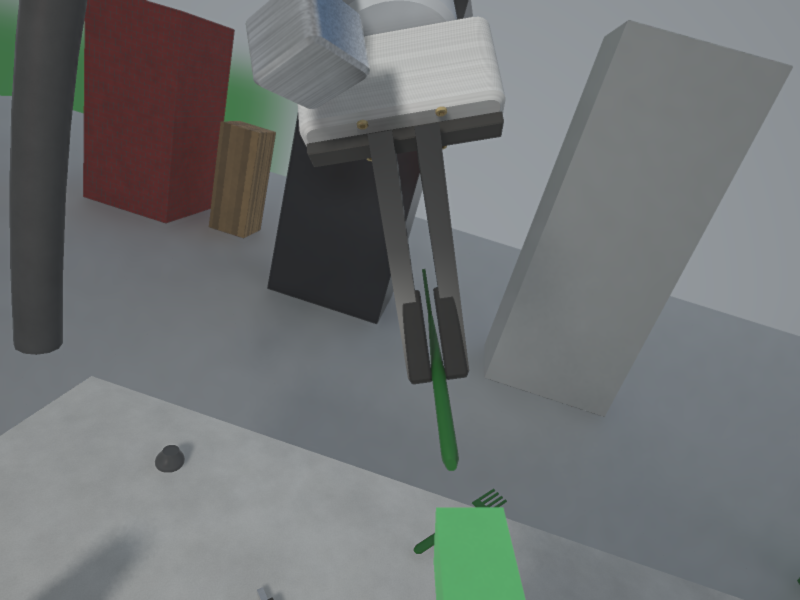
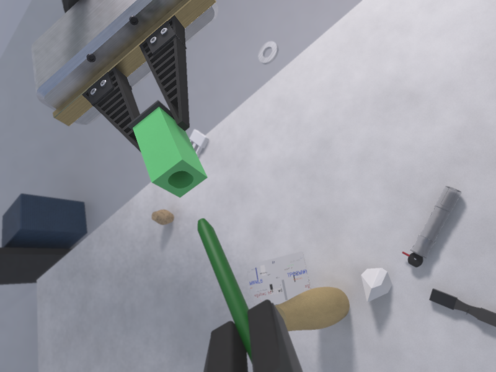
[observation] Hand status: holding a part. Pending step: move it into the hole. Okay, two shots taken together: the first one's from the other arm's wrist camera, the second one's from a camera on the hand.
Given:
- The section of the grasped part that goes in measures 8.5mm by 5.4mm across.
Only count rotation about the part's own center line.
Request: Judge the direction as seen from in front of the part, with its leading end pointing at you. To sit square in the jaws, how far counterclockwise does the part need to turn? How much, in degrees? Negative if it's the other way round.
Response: 0.0

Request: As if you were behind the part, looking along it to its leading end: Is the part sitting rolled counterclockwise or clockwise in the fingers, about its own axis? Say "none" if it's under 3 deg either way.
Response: none
